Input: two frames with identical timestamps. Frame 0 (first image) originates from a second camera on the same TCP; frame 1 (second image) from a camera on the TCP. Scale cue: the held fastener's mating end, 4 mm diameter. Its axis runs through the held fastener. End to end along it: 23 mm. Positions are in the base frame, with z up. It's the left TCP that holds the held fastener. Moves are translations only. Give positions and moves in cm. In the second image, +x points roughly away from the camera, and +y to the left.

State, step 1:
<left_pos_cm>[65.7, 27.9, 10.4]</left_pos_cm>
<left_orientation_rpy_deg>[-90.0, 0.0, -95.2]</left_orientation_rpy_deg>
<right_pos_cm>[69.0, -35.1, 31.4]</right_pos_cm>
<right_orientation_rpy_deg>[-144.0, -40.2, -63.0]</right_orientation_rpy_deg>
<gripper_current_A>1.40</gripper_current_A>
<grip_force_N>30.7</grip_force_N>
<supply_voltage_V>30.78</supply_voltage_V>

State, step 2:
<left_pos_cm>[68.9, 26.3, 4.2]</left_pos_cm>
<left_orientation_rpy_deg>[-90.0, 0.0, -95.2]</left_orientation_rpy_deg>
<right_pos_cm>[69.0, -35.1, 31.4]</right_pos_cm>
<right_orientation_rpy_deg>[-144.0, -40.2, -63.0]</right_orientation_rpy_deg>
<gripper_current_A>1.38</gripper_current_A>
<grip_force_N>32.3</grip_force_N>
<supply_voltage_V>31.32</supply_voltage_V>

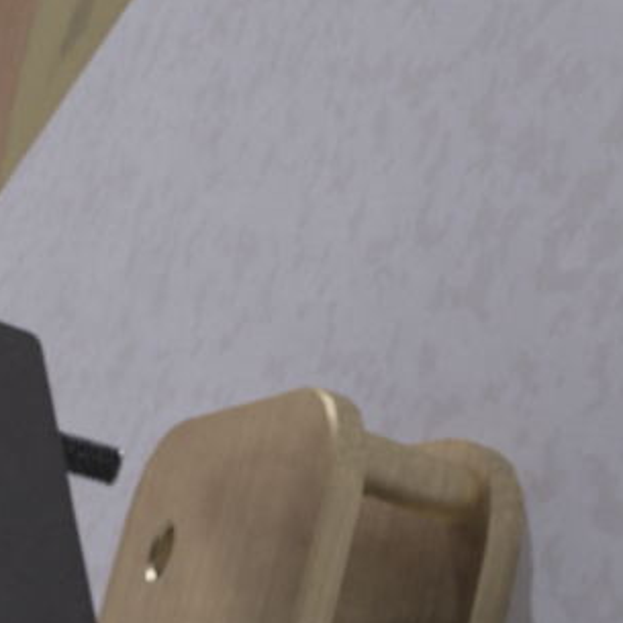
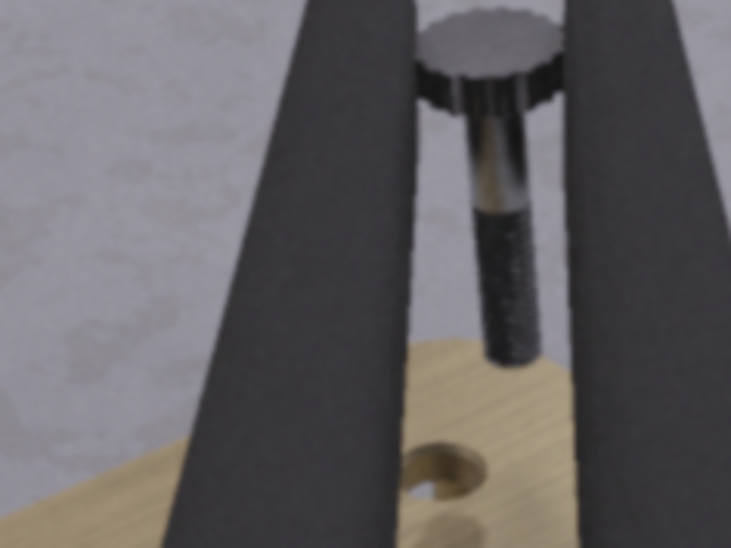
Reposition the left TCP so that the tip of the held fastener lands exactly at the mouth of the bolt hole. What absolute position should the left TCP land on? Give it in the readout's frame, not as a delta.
[68.5, 26.8, 3.6]
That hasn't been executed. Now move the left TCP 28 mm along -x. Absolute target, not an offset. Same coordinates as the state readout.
[66.1, 26.3, 4.2]
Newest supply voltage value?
31.32 V
